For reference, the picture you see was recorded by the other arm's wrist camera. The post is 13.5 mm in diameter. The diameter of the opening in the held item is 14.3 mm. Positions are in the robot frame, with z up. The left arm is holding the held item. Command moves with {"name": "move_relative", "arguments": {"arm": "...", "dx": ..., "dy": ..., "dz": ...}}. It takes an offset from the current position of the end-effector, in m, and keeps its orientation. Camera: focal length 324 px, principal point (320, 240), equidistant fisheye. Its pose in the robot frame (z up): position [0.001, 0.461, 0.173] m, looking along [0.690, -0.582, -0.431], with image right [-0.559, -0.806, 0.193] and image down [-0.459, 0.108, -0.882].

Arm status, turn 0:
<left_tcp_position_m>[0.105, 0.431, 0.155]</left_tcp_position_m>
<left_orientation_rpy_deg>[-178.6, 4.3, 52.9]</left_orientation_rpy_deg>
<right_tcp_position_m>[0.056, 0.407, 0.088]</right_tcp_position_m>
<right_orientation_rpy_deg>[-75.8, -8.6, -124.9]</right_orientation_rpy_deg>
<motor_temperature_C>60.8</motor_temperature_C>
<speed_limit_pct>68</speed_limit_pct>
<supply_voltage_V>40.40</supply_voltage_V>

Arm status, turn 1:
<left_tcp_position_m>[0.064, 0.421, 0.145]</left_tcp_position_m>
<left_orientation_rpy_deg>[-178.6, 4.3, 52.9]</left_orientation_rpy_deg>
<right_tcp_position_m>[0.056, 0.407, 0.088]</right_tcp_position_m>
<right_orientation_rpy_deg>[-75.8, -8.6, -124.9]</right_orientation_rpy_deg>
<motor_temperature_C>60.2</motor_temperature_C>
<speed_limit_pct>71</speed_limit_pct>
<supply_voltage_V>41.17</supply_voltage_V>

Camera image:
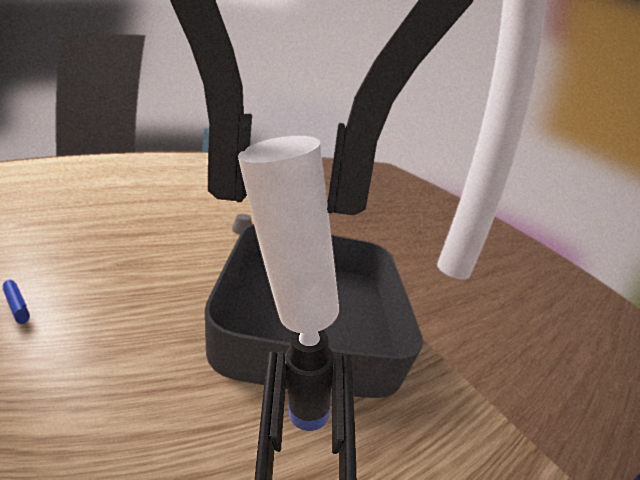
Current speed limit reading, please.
71%
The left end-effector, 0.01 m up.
{"name": "move_relative", "arguments": {"arm": "left", "dx": 0.000, "dy": 0.000, "dz": 0.010}}
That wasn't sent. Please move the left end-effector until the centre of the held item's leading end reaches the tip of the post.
{"name": "move_relative", "arguments": {"arm": "left", "dx": -0.001, "dy": -0.001, "dz": -0.006}}
